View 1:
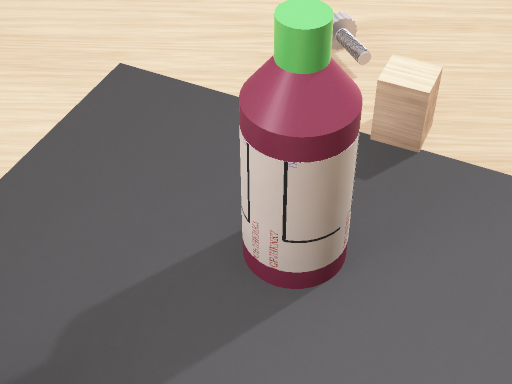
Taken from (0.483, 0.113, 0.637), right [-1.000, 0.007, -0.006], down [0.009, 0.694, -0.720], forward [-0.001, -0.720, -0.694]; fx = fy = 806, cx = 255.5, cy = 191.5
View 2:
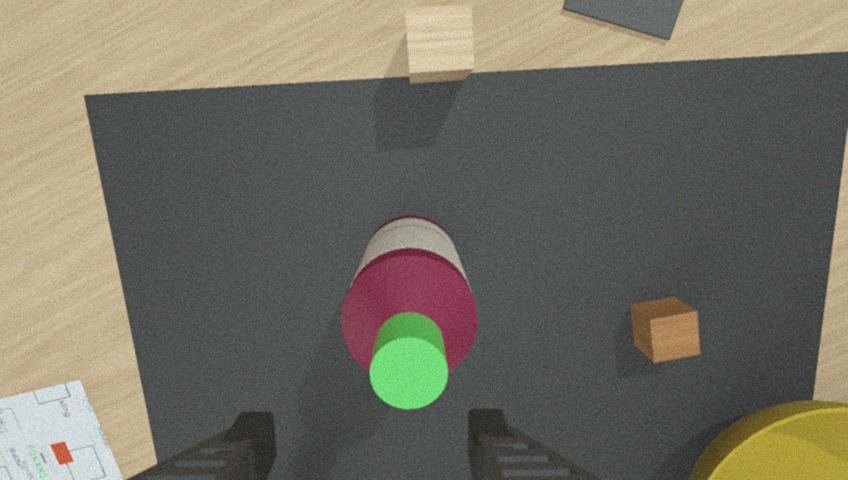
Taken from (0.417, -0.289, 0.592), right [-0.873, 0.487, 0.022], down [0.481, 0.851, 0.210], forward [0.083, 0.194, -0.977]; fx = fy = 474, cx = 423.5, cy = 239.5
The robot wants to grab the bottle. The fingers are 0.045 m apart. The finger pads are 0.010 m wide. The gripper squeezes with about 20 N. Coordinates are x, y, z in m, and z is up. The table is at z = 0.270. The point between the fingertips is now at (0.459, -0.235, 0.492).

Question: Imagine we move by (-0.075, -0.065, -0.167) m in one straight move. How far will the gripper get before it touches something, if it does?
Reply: All the way
